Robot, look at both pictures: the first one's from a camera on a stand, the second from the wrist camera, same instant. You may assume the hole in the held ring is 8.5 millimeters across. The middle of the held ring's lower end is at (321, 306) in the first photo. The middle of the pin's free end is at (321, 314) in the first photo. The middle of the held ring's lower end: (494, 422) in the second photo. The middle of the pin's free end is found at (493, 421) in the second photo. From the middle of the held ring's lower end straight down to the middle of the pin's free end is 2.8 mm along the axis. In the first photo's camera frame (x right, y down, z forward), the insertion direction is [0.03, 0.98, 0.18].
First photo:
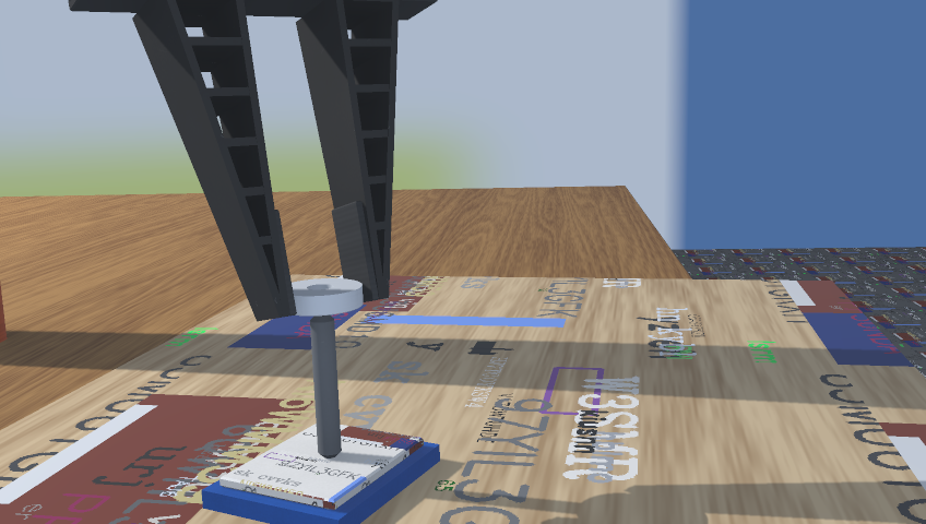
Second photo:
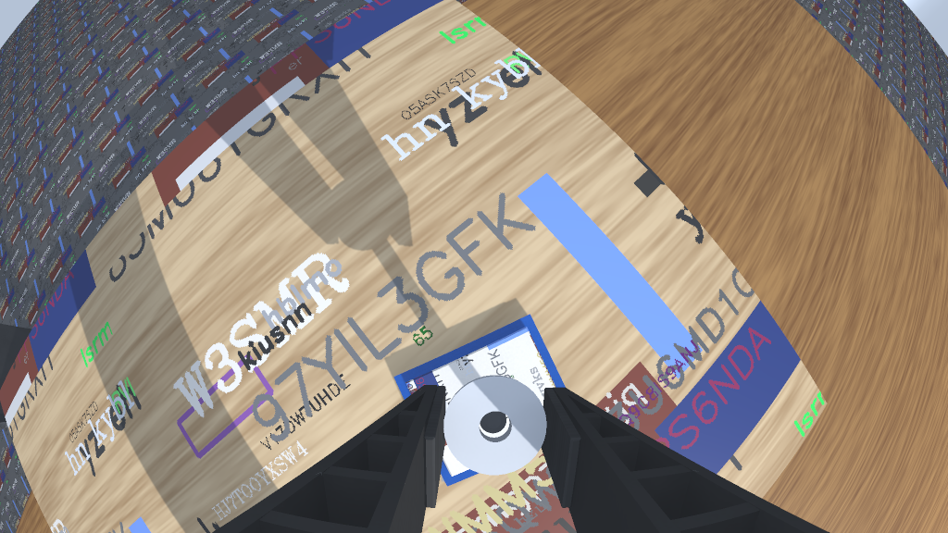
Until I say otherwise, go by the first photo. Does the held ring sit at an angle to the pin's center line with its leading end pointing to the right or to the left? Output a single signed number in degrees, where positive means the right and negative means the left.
0
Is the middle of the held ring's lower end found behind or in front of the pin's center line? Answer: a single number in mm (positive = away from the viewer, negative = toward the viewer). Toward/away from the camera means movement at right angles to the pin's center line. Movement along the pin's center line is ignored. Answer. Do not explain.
-0.1
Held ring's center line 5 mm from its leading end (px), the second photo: (495, 425)
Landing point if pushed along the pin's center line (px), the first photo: (321, 314)
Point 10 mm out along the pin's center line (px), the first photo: (320, 284)
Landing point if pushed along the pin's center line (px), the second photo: (493, 421)
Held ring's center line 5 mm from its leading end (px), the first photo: (320, 291)
